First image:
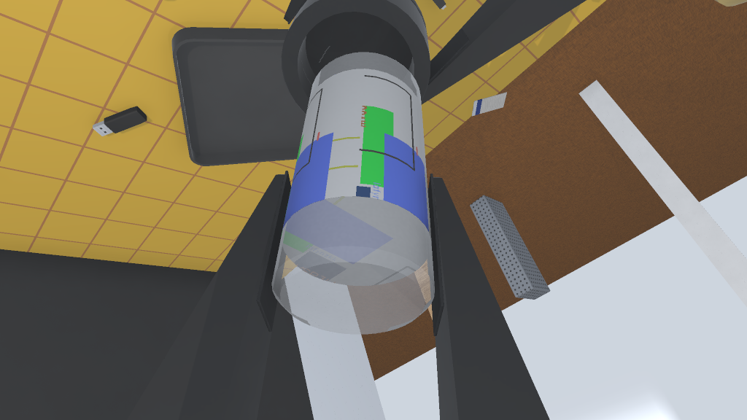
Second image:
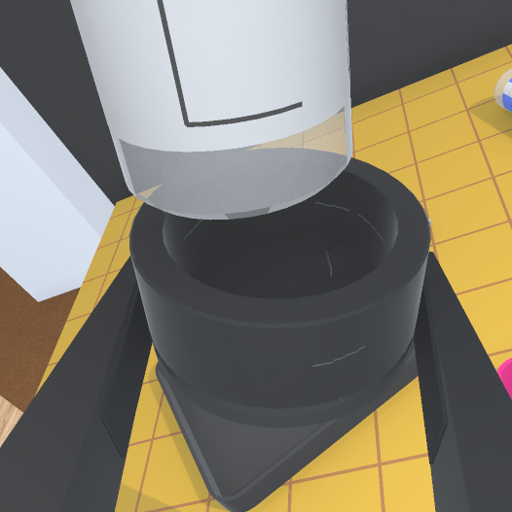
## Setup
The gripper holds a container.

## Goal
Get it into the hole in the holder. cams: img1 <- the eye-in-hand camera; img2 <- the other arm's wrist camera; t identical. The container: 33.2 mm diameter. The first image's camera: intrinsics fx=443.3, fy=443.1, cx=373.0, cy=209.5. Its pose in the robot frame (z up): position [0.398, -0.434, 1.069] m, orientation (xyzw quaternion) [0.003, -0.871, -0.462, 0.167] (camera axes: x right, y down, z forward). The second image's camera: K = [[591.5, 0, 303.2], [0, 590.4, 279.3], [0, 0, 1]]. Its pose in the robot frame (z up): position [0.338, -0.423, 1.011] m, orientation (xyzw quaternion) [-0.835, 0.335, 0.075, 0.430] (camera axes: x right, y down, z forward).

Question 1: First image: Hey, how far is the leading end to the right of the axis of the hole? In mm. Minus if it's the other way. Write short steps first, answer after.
Leading end at (365, 98), hole at (355, 72)
Gap along the axis ≈ 8.5 mm
Pushed straight in, it lands at (367, 85)
Its miss has a component of 13.5 px to the right
Scale that way ≈ 3.18 px/mm
Offset = 13.5 / 3.18 = 4.2 mm
Answer: 4.2
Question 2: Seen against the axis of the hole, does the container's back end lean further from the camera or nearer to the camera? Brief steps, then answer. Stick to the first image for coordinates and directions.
If it were straight, the container would be seen about 28° from end-on
It's seen about 35° from end-on
Its back end leans 35 - 28 = 7° further from the camera, so its leading end points nearer to the camera
Answer: Further
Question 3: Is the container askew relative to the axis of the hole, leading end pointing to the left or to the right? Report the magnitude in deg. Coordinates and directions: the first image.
2° left
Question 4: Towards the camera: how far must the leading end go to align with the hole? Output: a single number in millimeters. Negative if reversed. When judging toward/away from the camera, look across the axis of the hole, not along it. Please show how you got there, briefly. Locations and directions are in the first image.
The first image: leading end at (365, 98), hole at (355, 72)
The second image: leading end at (241, 168), hole at (280, 219)
Let g be the gap along the axis, d the offset away from the first image's camera, and s the offset to the right in the first image
s ≈ 4.2 mm
In the first image it looks 7.0 mm out along the axis: 0.43 g + 0.9 d - 0.03 s = 7.0
In the second image it looks 7.7 mm out along the axis: 0.81 g + 0.51 d - 0.28 s = 7.7
Solving: g = 8.5 mm, d = 3.8 mm
Answer: 3.8
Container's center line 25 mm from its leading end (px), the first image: (362, 154)
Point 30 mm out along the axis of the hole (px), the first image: (347, 123)
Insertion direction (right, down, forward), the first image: [0.04, -0.67, 0.74]
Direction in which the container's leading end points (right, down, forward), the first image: [0.03, -0.76, 0.65]
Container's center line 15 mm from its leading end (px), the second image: (224, 66)
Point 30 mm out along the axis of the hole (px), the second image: (274, 20)
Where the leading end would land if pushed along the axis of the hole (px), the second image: (245, 215)
